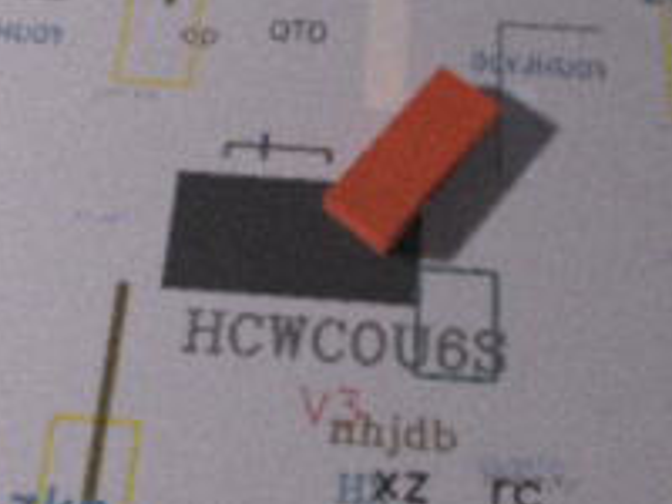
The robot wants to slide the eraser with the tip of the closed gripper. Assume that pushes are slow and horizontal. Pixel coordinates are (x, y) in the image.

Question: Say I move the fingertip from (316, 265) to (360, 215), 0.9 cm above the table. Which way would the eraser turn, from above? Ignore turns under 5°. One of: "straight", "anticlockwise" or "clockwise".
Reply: straight
